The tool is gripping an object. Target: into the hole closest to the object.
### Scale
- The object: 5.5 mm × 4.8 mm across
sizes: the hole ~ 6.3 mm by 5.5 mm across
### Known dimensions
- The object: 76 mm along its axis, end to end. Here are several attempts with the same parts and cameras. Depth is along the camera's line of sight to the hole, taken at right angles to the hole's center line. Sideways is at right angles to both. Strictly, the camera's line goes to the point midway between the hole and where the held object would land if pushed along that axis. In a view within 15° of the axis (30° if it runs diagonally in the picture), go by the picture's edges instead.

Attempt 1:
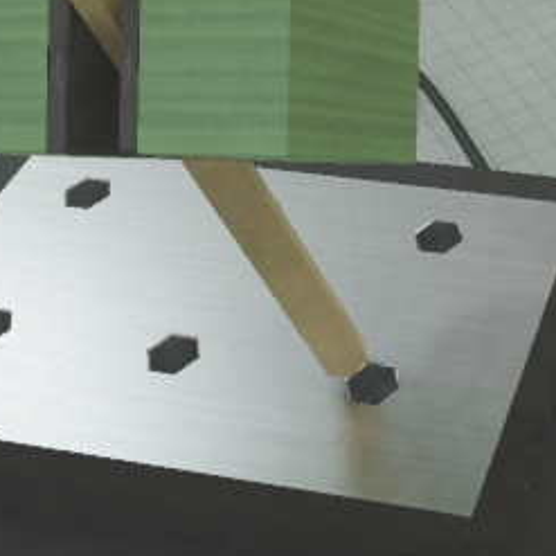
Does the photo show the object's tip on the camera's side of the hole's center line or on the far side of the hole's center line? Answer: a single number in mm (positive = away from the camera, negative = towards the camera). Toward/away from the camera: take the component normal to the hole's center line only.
2.0

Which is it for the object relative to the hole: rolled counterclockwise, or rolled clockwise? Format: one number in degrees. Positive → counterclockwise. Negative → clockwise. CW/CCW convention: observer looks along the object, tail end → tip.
0.0

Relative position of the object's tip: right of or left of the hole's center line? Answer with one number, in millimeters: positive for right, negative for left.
-1.9

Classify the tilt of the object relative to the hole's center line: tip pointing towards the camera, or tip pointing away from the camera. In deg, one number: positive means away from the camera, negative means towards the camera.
2.3

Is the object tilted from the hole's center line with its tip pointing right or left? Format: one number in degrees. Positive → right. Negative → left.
10.2

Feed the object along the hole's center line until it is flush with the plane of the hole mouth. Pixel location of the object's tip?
(352, 374)

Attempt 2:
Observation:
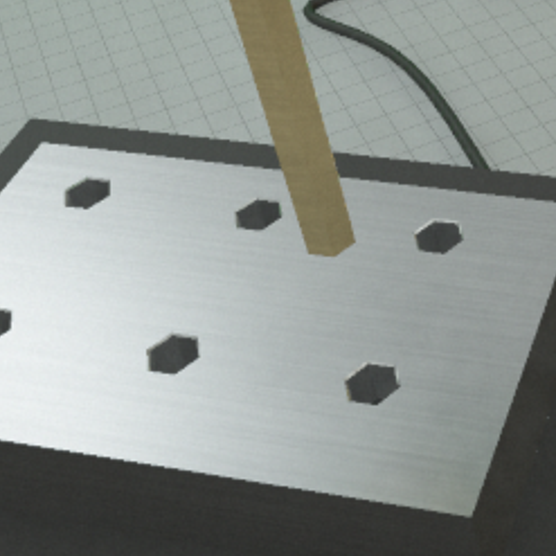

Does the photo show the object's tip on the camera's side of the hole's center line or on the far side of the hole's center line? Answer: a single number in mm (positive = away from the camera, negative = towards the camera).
0.0

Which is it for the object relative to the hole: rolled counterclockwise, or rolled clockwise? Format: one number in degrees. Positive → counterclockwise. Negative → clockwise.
0.0

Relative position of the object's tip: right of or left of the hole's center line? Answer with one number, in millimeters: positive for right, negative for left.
0.0

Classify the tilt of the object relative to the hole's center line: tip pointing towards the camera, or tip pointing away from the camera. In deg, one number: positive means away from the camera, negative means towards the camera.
0.0

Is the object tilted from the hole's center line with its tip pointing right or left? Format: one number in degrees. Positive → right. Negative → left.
0.0

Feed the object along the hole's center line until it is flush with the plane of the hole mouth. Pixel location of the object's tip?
(372, 382)

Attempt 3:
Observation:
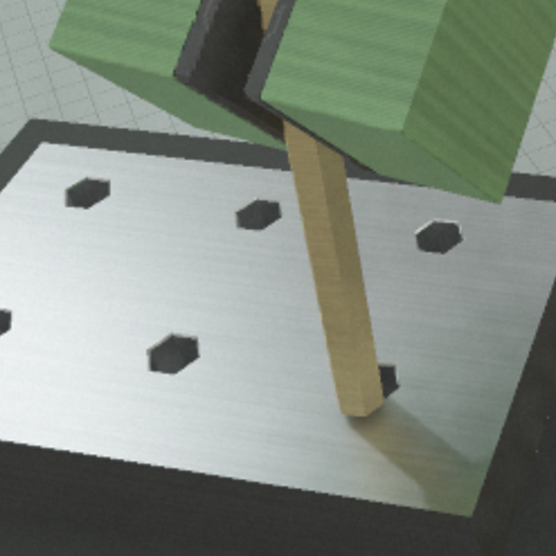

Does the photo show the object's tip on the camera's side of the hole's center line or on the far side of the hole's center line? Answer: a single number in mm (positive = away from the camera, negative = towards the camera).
-2.6

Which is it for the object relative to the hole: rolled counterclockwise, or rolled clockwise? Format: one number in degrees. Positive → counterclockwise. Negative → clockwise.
4.2

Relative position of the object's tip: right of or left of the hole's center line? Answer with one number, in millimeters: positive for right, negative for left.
-1.8

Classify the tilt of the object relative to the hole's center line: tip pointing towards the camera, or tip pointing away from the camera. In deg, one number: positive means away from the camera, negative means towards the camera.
-5.4

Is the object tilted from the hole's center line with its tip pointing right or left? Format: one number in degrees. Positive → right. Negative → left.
-4.6

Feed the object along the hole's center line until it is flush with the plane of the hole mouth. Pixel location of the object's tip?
(361, 404)

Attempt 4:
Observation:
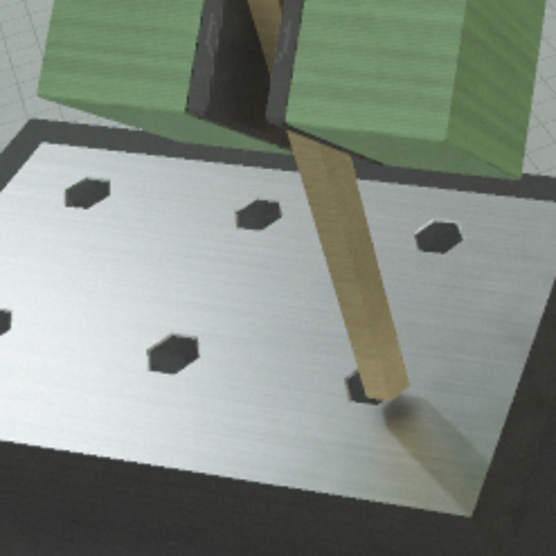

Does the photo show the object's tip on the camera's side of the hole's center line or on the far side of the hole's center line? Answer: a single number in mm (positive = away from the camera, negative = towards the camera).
-2.9

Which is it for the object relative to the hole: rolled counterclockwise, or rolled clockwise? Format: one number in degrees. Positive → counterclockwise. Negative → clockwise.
0.0

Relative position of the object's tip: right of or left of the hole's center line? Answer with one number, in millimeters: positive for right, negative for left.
1.5

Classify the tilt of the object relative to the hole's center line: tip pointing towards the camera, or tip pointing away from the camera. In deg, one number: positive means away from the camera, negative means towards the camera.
0.0

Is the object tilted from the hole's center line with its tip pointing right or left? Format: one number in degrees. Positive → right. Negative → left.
0.0

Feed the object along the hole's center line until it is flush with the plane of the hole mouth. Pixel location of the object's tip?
(390, 397)

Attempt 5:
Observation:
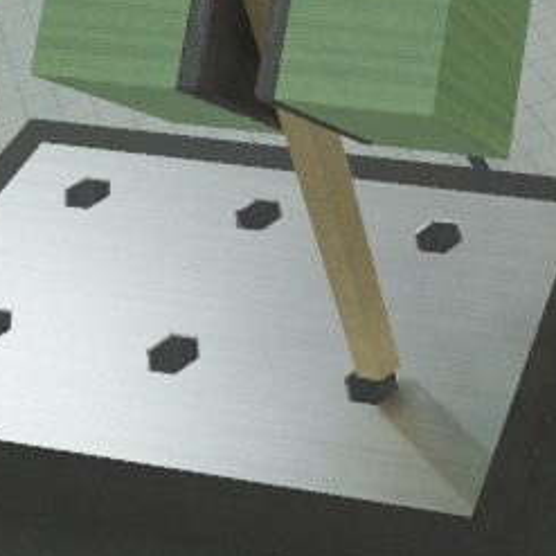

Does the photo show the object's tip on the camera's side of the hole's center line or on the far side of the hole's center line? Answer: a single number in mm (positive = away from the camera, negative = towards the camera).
0.0

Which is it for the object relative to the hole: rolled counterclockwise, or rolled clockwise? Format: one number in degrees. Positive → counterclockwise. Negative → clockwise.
-1.9

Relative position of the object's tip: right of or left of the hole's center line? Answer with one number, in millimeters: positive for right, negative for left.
1.2

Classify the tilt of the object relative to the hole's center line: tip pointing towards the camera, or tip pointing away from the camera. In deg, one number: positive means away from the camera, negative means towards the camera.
0.0

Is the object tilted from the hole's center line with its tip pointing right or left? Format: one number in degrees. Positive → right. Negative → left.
0.0

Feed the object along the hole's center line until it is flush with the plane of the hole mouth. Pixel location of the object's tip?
(382, 379)

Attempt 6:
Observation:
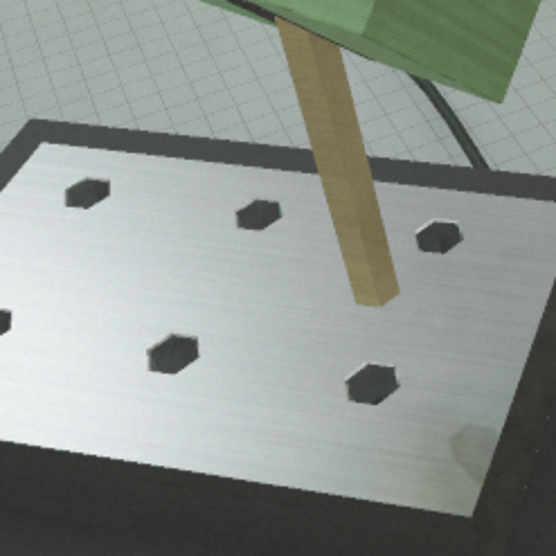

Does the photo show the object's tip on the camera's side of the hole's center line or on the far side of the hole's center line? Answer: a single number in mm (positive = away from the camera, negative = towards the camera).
1.0

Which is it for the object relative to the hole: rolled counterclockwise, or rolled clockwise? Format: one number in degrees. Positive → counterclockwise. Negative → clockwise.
0.0

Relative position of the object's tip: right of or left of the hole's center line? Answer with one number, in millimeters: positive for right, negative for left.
3.1

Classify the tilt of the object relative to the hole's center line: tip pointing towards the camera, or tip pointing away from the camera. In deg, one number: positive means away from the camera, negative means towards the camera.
0.6

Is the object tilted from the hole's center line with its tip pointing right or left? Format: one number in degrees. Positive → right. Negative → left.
-0.1

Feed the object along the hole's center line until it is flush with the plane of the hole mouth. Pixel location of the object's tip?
(397, 368)

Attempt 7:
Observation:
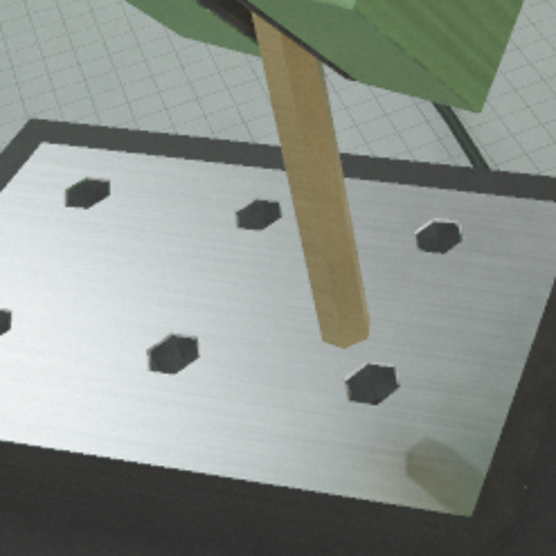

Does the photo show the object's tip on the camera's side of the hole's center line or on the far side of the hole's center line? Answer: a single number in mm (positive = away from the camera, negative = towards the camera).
-1.6

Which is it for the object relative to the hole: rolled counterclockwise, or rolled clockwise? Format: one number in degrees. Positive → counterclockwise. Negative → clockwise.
-12.2

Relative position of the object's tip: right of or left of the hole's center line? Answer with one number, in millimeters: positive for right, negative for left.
-1.1

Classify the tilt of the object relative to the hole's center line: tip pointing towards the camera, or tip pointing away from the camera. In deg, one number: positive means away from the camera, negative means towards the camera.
-7.0

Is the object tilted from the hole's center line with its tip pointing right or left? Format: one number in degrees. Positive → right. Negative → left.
-4.0

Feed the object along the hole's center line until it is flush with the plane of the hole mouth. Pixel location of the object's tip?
(365, 396)

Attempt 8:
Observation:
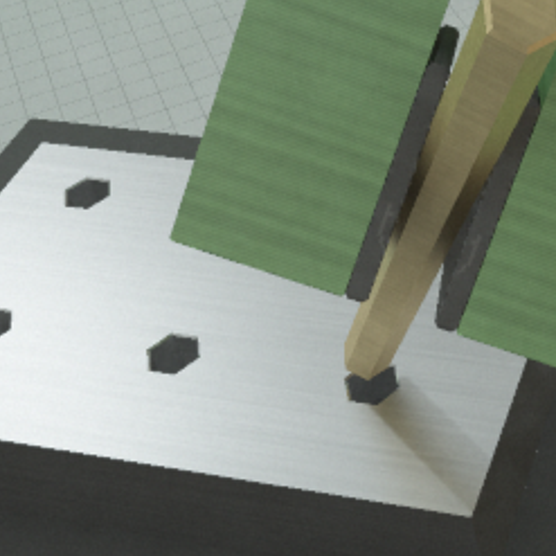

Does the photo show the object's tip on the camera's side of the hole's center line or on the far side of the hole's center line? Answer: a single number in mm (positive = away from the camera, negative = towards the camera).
1.4

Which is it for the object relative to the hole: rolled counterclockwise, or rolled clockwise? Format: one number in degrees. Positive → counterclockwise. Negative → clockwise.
-6.7

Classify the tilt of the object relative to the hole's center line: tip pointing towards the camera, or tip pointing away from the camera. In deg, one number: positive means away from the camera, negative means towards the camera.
28.5

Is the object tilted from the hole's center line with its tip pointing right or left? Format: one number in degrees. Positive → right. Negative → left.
-11.3

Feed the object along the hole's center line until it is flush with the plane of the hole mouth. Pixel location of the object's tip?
(370, 373)
